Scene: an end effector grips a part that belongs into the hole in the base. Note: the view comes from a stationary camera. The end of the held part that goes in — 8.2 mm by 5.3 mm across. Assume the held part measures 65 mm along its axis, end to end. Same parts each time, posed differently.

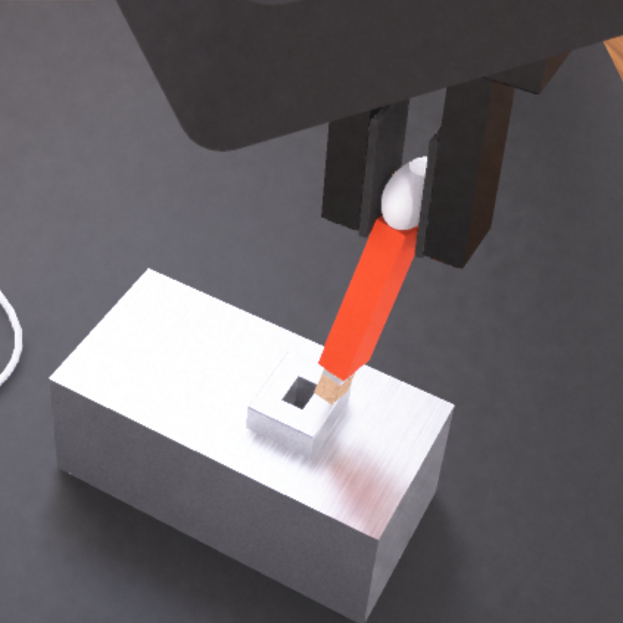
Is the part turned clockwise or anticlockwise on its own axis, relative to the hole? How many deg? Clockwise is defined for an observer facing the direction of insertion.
6 degrees clockwise
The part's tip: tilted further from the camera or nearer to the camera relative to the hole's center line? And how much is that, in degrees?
15 degrees nearer
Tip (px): (330, 393)
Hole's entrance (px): (300, 392)
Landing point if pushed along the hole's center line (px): (328, 406)

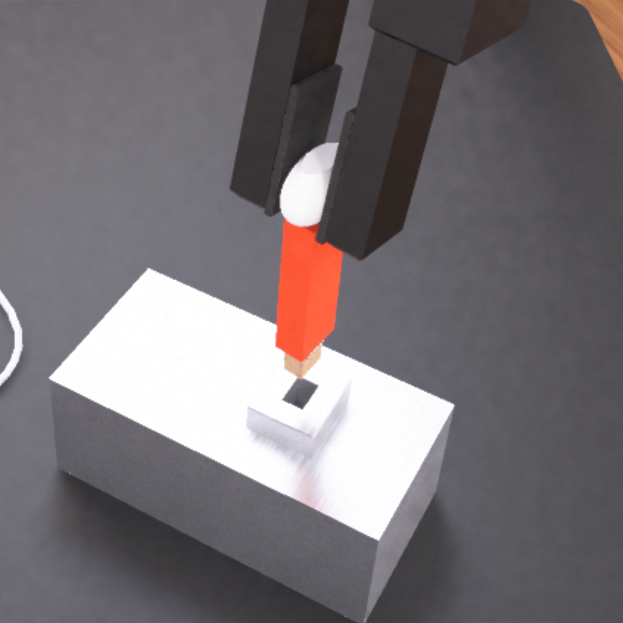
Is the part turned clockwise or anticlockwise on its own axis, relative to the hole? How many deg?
7 degrees clockwise
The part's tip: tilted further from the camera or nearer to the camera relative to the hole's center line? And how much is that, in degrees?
0 degrees
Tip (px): (302, 364)
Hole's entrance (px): (300, 392)
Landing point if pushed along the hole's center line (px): (298, 400)

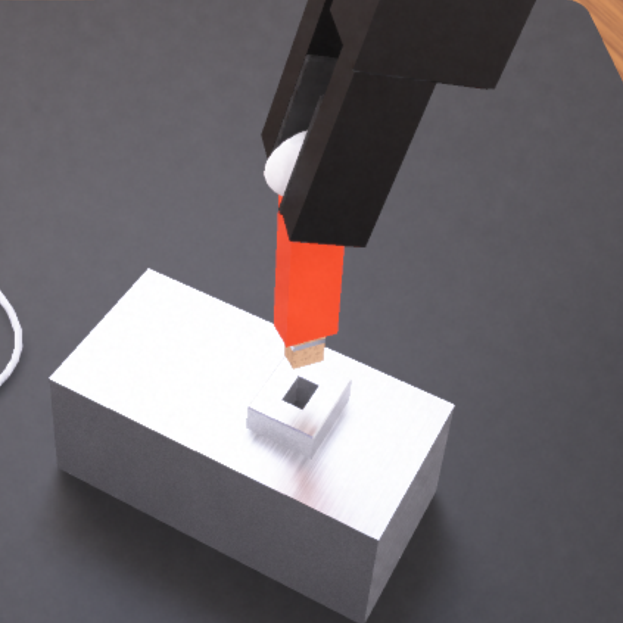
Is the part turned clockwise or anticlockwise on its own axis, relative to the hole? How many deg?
39 degrees clockwise
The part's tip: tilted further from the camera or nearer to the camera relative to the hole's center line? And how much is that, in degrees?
5 degrees nearer
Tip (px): (303, 358)
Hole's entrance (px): (300, 392)
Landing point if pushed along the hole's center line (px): (300, 392)

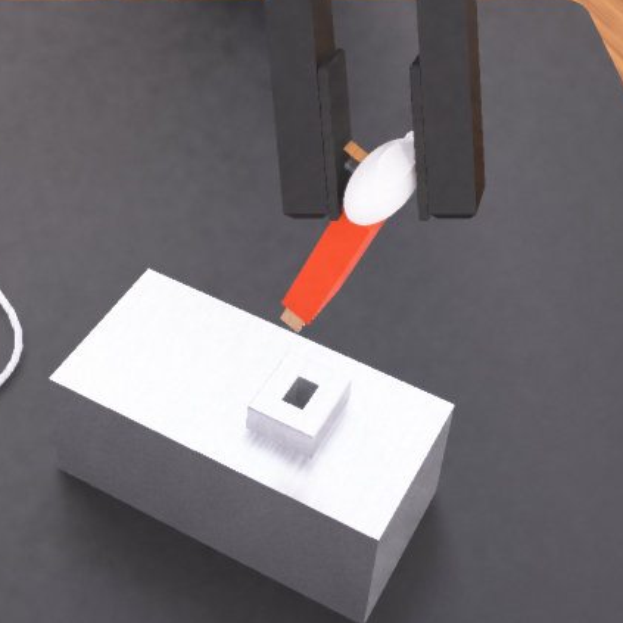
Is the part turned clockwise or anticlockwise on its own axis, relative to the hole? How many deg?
5 degrees clockwise
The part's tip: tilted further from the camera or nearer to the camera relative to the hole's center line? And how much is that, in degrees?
13 degrees further
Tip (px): (298, 315)
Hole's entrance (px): (300, 392)
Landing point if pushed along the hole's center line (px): (291, 391)

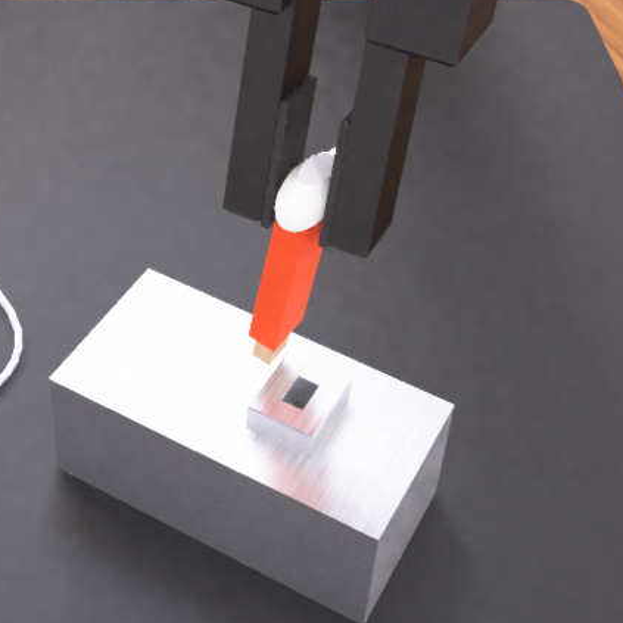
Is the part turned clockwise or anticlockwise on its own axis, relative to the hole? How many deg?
4 degrees clockwise
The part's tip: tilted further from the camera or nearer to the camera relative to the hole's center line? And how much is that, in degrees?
3 degrees further
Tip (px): (269, 350)
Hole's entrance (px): (300, 392)
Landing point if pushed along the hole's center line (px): (268, 359)

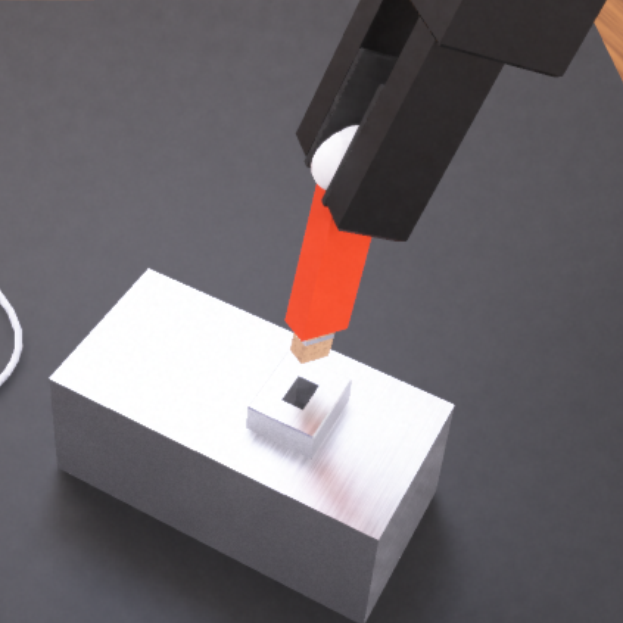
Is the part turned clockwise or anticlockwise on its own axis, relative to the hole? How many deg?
31 degrees clockwise
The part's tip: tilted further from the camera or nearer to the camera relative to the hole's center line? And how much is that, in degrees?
7 degrees nearer
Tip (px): (308, 353)
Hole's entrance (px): (300, 392)
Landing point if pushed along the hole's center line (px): (305, 383)

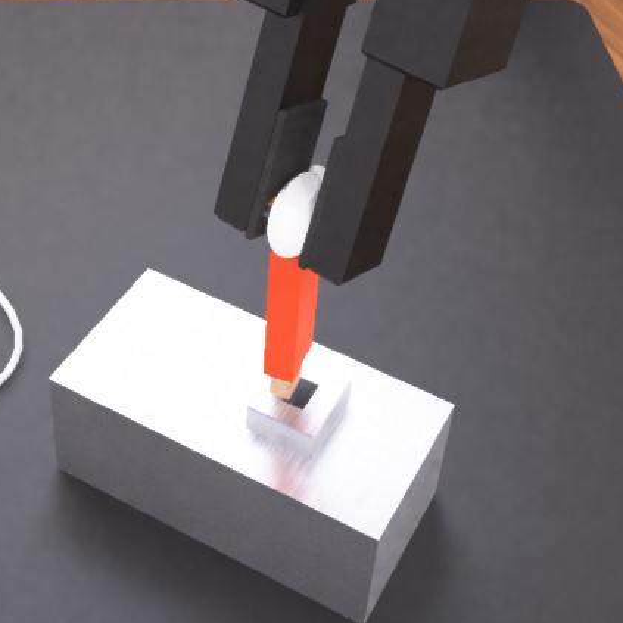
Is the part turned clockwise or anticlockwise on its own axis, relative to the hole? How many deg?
7 degrees anticlockwise
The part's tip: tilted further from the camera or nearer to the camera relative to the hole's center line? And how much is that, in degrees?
0 degrees
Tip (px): (285, 384)
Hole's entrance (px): (300, 392)
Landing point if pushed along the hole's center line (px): (285, 385)

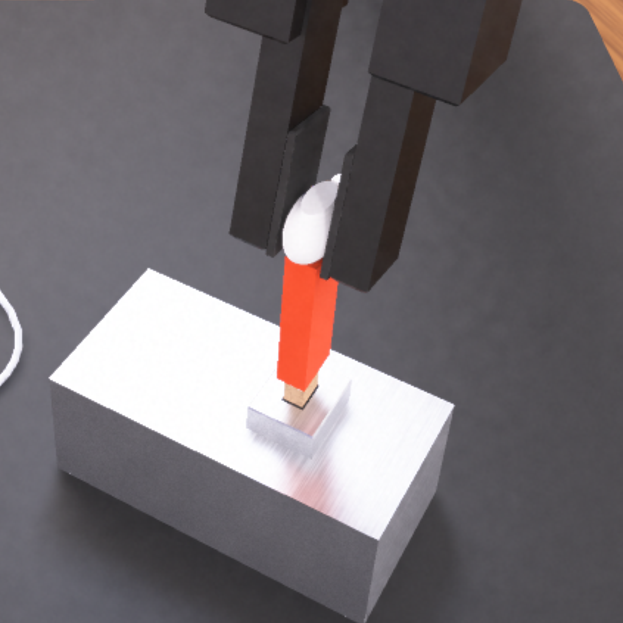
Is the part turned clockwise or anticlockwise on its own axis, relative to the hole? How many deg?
0 degrees
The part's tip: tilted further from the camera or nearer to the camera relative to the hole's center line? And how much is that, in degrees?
0 degrees
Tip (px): (300, 392)
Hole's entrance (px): (300, 392)
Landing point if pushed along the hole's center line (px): (300, 392)
